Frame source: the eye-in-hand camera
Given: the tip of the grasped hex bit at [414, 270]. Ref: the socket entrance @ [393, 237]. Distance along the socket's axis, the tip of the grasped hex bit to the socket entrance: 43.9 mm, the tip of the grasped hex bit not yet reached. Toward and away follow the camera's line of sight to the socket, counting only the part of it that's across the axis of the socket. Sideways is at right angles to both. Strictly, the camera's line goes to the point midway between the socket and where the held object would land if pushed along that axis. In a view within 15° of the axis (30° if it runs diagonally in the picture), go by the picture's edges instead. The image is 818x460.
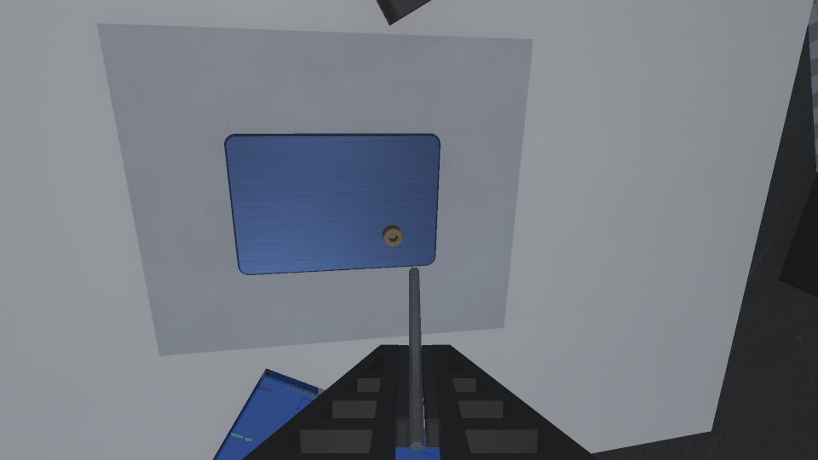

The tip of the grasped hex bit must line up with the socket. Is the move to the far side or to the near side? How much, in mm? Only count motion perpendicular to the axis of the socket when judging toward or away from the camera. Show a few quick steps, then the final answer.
Tip at [414, 270], socket at [393, 237]
Gap along the axis ≈ 43.9 mm
Pushed straight in, it lands at [392, 224]
Its miss has a component of 12.4 px to the near side
Scale that way ≈ 2.38 px/mm
Offset = 12.4 / 2.38 = 5.2 mm
=> far side, 5.2 mm
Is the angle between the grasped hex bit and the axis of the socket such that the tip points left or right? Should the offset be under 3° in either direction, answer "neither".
right
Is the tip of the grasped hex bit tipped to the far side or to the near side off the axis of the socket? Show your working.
Tip at [414, 270]
50 mm back along its center line: [416, 421]
If it were straight, that would be at [462, 374]
The difference has a component of 31.9 px to the far side
At about 3.94 px/mm, that's 31.9 / 3.94 = 8.1 mm
Its tail end leans asin(8.1 / 50) = 9° that way, so its tip points to the near side
=> near side
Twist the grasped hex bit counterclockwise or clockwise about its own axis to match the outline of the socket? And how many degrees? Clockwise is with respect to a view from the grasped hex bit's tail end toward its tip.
Can't tell exactly from this view: somewhere between 22° clockwise and 11° counterclockwise. A closer look or another angle would help.
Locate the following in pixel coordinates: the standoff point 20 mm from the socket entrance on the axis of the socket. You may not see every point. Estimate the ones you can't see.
[401, 257]
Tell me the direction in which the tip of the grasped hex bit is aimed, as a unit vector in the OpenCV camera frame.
[0.00, -0.55, 0.84]
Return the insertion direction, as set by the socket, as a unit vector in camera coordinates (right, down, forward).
[-0.18, -0.32, 0.93]
